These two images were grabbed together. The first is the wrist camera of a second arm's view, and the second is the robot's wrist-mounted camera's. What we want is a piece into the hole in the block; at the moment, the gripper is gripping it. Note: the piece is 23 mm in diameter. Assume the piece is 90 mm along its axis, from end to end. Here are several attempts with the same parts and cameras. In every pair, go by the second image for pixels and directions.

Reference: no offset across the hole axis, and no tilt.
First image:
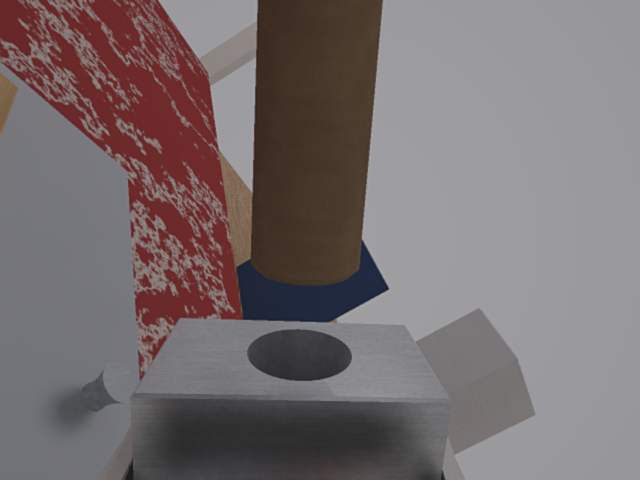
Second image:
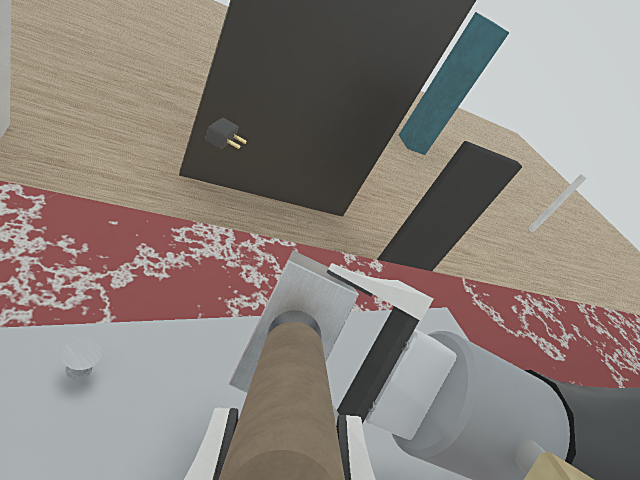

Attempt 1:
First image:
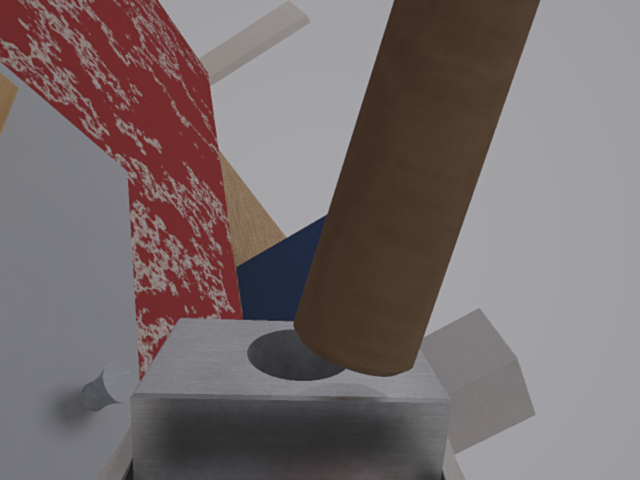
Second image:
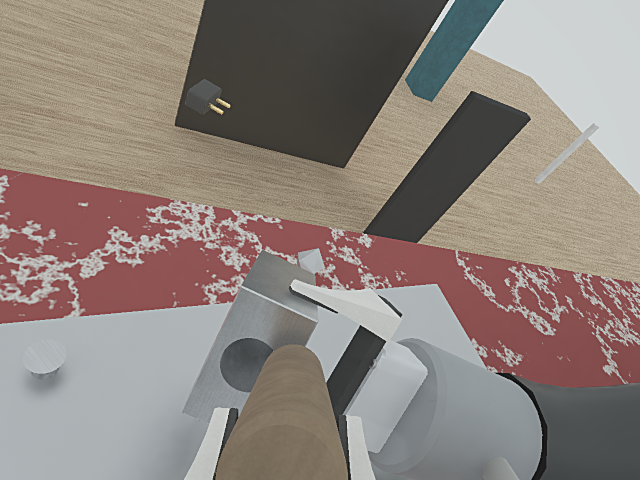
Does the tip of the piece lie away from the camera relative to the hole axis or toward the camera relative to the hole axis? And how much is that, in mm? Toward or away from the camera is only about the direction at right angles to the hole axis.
toward, 4.0 mm

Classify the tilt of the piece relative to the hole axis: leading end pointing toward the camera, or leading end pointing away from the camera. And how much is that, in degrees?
away, 15°

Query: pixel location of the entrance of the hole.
(249, 365)

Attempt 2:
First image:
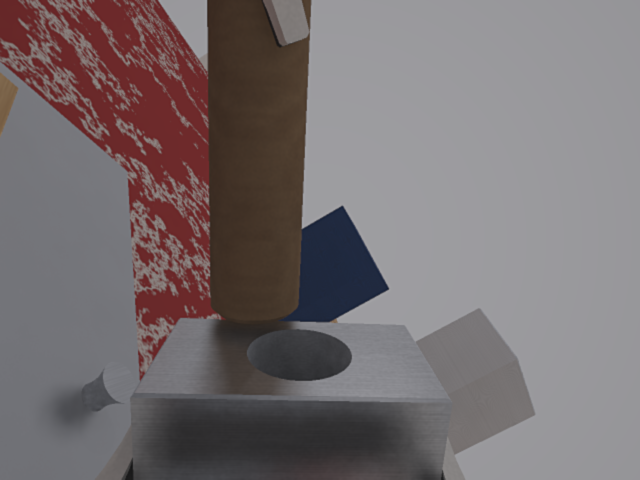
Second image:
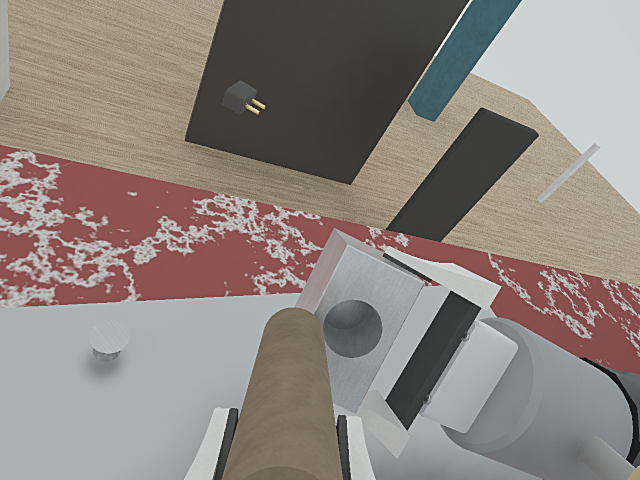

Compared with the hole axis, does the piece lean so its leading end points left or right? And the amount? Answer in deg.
0°

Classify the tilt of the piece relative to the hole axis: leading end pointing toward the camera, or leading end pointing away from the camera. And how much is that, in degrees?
toward, 1°

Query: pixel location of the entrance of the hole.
(352, 328)

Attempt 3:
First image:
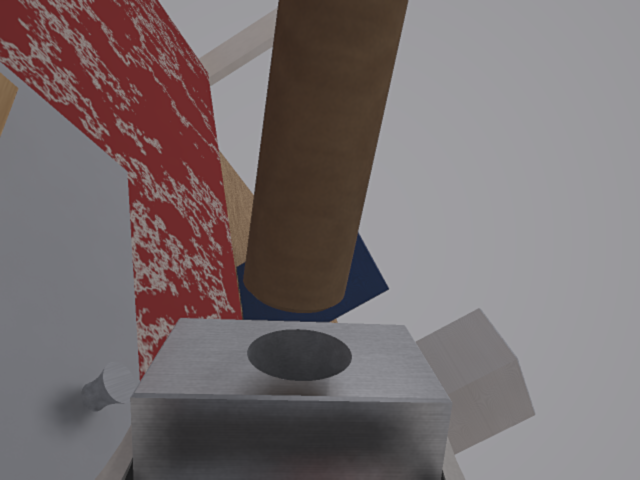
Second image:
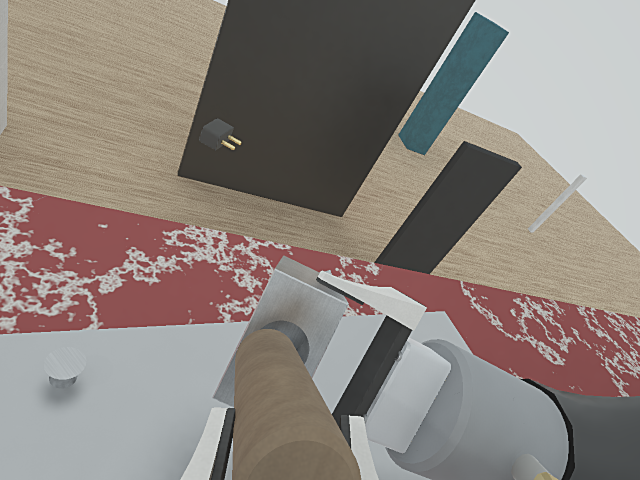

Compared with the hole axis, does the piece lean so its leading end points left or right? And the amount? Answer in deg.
left, 8°

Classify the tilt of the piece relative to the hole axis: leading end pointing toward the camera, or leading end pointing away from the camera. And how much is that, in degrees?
away, 4°

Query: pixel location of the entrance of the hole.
(281, 348)

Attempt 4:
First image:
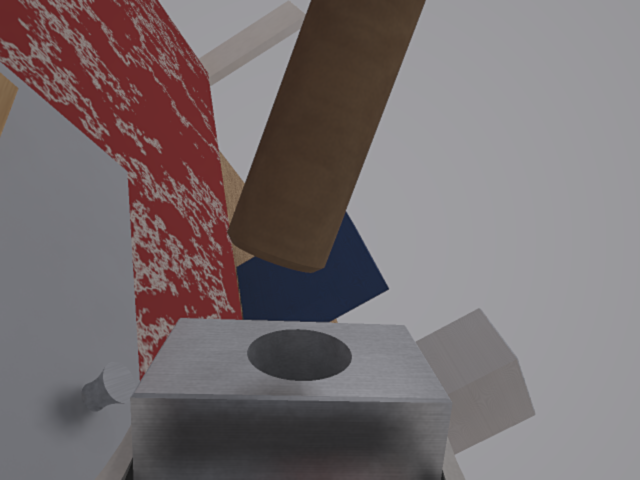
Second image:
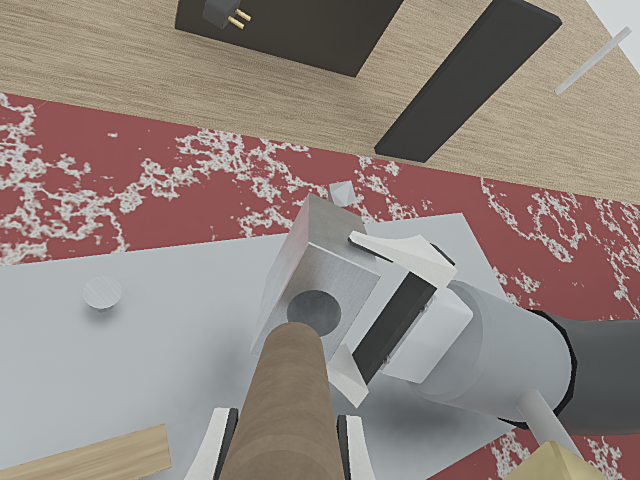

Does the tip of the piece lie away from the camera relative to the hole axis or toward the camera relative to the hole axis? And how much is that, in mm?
away, 3.9 mm

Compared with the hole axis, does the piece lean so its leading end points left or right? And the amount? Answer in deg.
left, 1°

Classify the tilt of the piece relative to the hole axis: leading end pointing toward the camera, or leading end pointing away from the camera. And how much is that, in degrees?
away, 19°

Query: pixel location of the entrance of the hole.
(314, 314)

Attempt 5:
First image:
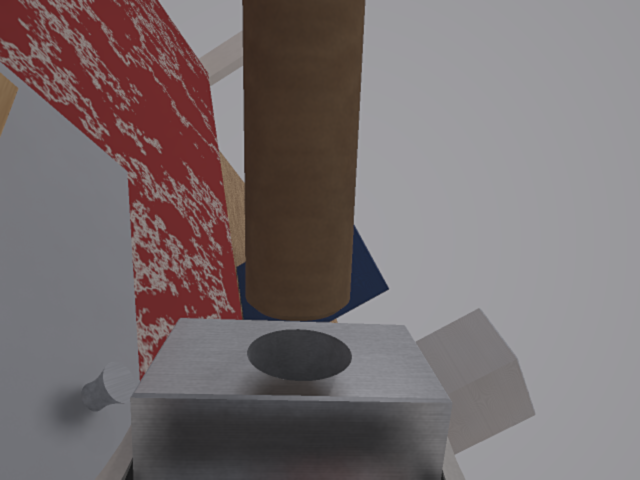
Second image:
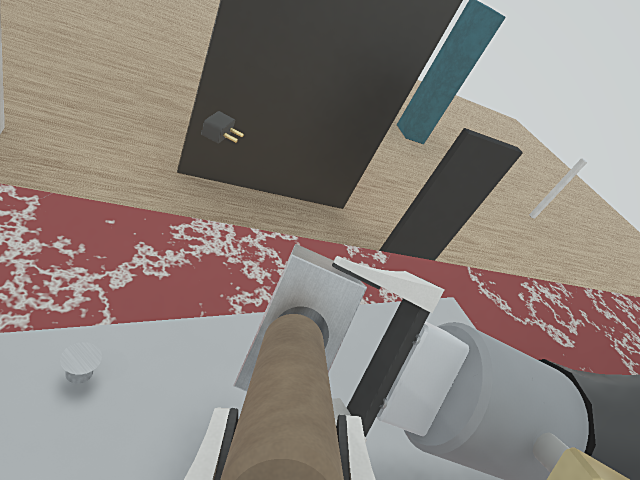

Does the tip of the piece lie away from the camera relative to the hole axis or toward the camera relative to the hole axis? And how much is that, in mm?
0.0 mm

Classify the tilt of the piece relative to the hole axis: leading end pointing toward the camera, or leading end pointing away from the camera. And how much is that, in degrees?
toward, 2°

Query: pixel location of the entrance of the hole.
(300, 334)
